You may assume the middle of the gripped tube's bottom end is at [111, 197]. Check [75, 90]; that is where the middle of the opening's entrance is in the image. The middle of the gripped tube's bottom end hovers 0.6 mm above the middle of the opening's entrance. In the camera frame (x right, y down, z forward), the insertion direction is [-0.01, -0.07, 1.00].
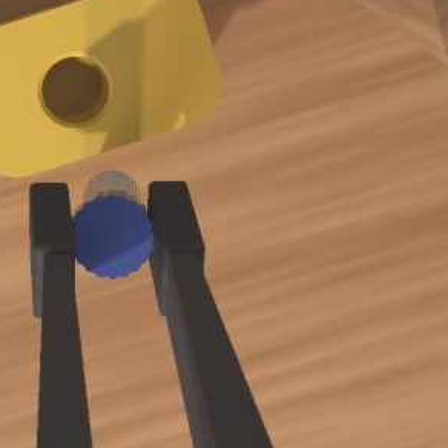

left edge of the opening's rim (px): [41, 90]
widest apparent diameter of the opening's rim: 68 px
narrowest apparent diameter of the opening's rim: 67 px
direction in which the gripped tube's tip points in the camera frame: [0.09, -0.08, 0.99]
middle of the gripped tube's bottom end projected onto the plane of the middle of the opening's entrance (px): [111, 197]
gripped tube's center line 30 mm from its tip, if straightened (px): [129, 227]
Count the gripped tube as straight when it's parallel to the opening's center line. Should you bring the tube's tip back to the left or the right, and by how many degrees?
The left, 5°
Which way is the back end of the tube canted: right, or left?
It's canted left.
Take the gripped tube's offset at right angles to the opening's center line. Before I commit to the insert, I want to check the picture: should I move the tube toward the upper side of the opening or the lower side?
Move it toward the upper side in the picture.
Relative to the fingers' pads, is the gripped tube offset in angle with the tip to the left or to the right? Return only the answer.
right
